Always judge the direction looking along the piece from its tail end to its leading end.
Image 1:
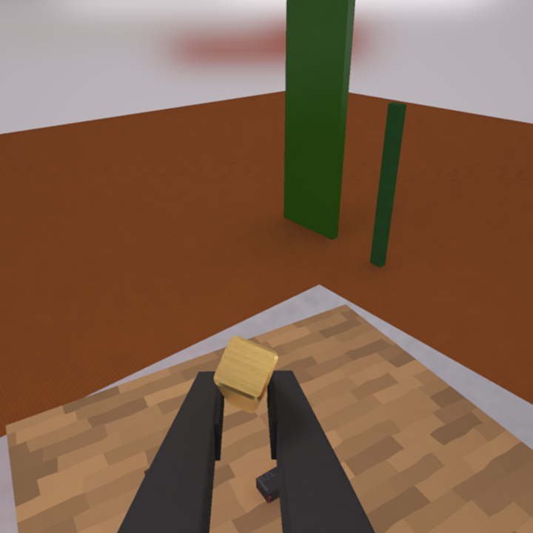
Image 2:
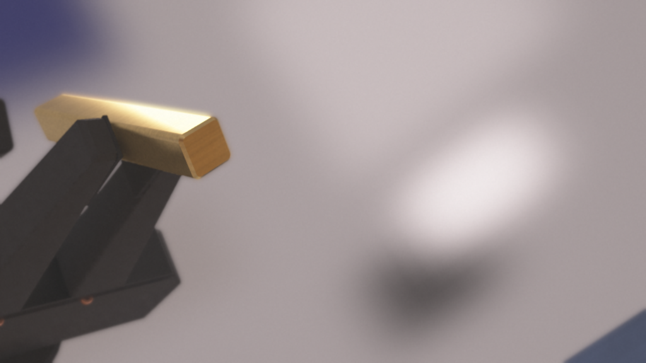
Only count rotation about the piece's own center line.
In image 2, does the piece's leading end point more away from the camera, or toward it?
Toward

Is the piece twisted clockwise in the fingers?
Yes

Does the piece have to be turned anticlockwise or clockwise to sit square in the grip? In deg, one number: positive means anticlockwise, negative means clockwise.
22
